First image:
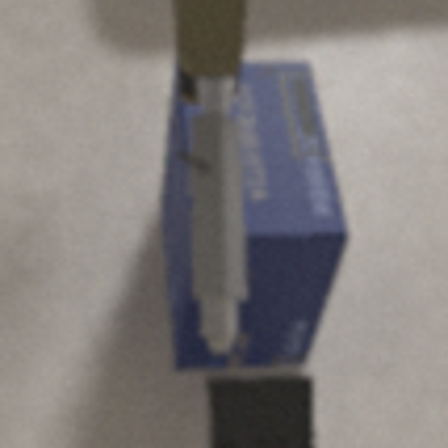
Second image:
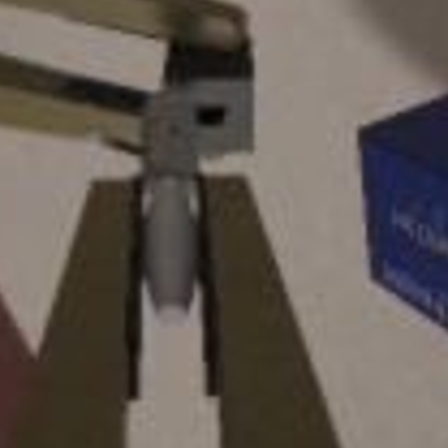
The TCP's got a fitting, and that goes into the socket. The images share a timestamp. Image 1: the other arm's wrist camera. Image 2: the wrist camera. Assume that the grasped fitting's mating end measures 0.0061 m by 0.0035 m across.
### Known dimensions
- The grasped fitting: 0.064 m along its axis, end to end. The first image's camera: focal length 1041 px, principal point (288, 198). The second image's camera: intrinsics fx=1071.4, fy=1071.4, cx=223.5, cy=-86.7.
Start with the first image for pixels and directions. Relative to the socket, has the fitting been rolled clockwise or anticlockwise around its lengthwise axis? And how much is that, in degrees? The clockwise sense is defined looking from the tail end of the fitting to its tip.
Can't tell exactly from this view: somewhere between 45.0 degrees clockwise and 15.0 degrees clockwise. A closer look or another angle would help.

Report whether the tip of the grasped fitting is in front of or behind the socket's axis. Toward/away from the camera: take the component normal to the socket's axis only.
in front

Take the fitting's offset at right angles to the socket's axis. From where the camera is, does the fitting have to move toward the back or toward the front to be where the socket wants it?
back

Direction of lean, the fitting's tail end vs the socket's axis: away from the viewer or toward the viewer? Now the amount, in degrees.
3.5 degrees away

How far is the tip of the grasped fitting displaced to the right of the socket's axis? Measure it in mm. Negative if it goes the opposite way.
-4.9

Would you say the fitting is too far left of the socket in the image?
Yes
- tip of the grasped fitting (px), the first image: (221, 352)
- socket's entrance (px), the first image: (256, 377)
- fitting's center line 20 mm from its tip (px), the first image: (218, 207)
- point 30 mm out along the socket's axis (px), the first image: (250, 169)
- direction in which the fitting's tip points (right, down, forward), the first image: [0.03, 0.98, -0.19]
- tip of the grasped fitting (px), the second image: (168, 97)
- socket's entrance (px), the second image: (208, 116)
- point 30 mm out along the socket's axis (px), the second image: (204, 197)
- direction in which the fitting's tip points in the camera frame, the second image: [-0.06, -0.24, 0.97]
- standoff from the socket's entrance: 3.8 mm
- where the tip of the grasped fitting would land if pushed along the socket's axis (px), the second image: (169, 89)
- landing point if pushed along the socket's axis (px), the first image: (221, 380)

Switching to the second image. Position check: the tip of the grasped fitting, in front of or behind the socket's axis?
in front
